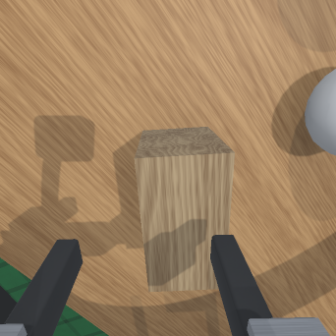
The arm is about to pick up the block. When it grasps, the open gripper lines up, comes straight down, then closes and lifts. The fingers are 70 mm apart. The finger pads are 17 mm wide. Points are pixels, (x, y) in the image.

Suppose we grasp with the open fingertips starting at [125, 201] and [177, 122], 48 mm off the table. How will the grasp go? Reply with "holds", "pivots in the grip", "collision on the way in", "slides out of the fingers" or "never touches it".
slides out of the fingers
